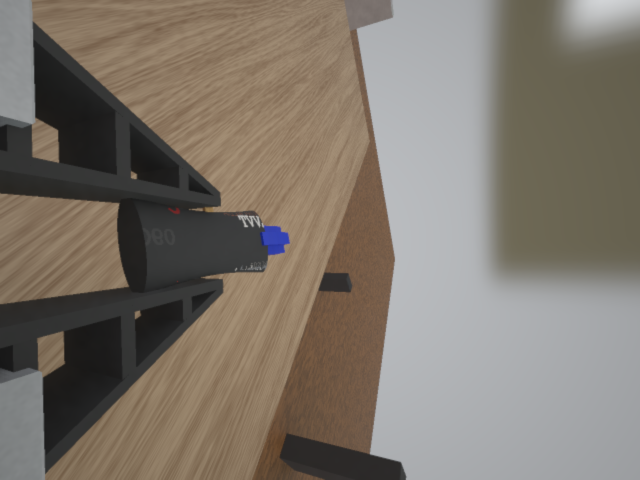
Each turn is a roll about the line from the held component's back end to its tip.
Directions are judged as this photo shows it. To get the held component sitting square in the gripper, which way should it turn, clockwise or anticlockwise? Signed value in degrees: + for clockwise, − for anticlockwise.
+10
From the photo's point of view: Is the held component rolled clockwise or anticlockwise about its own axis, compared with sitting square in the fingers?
anticlockwise
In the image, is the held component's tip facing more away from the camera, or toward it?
away
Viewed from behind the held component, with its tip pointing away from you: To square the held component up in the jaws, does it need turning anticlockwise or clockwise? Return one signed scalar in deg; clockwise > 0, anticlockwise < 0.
+10
